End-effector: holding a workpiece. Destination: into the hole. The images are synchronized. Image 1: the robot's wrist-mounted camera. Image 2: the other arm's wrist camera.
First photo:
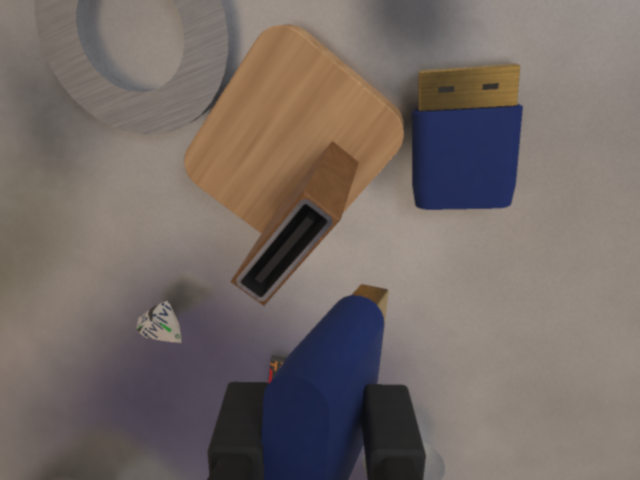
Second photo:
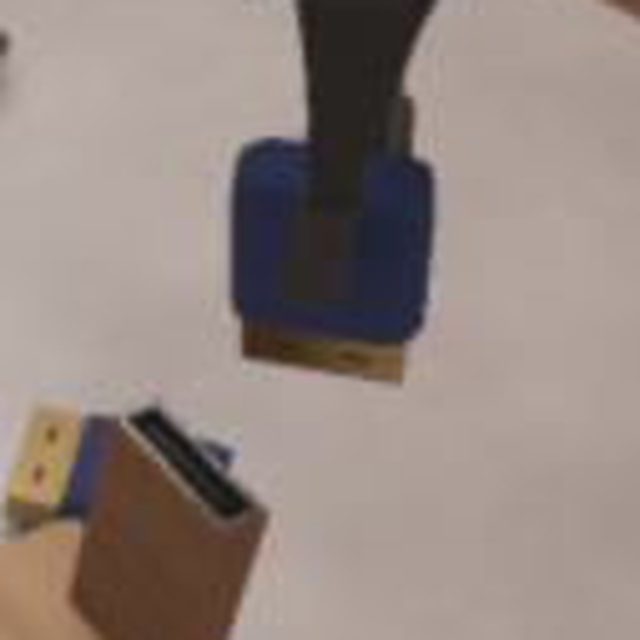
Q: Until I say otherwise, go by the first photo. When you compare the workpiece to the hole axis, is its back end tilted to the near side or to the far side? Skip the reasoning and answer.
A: near side
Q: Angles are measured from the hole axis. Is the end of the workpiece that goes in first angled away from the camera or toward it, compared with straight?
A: away
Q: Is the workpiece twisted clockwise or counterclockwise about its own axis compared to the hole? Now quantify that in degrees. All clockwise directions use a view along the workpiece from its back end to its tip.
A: counterclockwise, 36°
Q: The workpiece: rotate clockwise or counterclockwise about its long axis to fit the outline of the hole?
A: clockwise
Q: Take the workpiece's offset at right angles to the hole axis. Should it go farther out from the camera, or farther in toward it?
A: Farther in toward the camera, 9 mm.
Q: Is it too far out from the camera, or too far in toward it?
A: Too far out from the camera, 9 mm.
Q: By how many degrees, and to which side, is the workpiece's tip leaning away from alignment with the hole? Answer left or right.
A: 14 degrees, right
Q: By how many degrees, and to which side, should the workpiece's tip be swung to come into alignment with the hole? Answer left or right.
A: 14 degrees, left
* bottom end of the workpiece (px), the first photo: [368, 343]
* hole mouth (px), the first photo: [282, 253]
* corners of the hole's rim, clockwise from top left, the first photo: [305, 202], [329, 221], [261, 298], [239, 282]
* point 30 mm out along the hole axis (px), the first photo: [238, 338]
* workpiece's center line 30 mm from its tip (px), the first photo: [313, 432]
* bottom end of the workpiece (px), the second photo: [324, 358]
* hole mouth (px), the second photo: [188, 462]
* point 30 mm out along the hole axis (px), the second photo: [232, 304]
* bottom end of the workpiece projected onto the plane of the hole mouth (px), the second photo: [308, 406]
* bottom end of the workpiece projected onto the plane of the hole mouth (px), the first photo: [371, 316]
